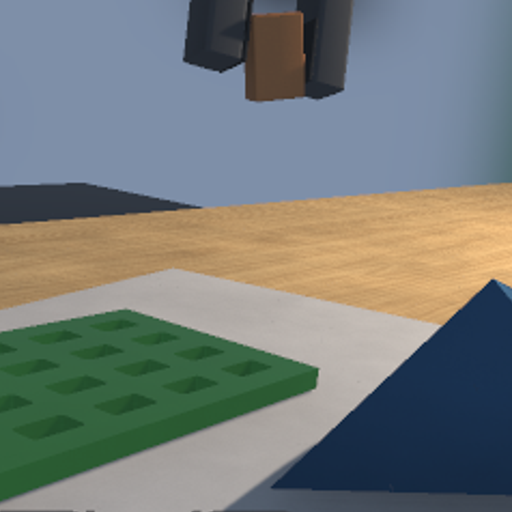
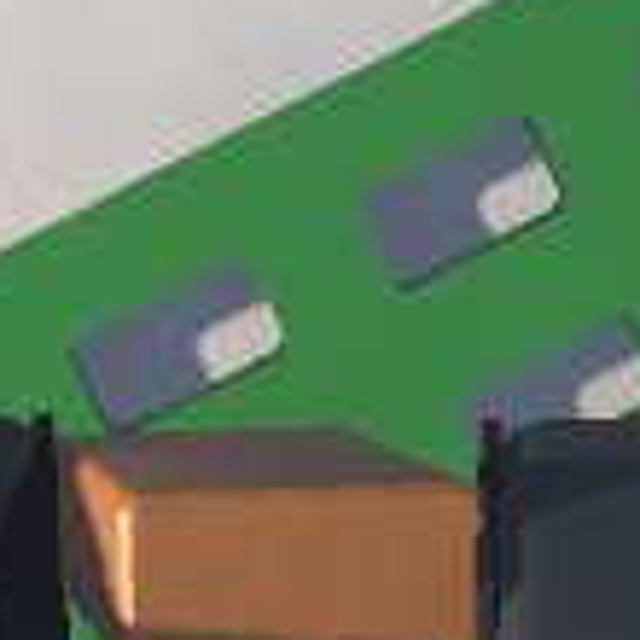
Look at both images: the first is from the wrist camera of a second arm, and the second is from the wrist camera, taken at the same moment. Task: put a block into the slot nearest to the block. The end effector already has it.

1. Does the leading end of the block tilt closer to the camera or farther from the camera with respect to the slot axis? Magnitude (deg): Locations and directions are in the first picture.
6° farther

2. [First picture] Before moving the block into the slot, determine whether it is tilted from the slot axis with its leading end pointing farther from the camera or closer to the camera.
farther

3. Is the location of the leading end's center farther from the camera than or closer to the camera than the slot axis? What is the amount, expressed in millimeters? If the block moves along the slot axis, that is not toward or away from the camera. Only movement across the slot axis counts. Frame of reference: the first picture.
1 mm closer

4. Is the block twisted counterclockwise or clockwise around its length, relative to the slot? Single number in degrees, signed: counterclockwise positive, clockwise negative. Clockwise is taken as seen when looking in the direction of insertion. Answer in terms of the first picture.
-27

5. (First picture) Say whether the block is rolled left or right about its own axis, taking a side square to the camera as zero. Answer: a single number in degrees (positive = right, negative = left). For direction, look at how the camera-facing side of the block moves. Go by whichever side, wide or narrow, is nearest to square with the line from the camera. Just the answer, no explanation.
+27

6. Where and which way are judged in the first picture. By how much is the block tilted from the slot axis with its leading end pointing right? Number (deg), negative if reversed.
+8

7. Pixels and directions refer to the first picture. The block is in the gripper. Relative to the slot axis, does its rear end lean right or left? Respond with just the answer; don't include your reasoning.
left
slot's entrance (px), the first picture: (246, 368)
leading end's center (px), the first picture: (275, 98)
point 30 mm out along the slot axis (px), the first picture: (256, 281)
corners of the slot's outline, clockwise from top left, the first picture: (218, 369), (251, 359), (274, 367), (241, 377)
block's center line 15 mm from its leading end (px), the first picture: (273, 48)
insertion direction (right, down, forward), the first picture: [-0.10, 0.96, 0.27]
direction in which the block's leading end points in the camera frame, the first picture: [0.04, 0.93, 0.36]
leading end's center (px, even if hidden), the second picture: (202, 505)
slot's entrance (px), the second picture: (177, 349)
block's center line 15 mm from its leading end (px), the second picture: (261, 548)
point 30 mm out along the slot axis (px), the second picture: (181, 388)
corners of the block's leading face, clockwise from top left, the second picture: (55, 441), (343, 433), (345, 566), (58, 578)
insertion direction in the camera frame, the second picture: [-0.15, 0.04, 0.99]
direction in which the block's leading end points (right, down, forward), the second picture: [-0.32, 0.06, 0.95]
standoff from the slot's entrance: 88 mm
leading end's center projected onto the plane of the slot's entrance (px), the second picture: (182, 344)
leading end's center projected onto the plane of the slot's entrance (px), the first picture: (246, 368)
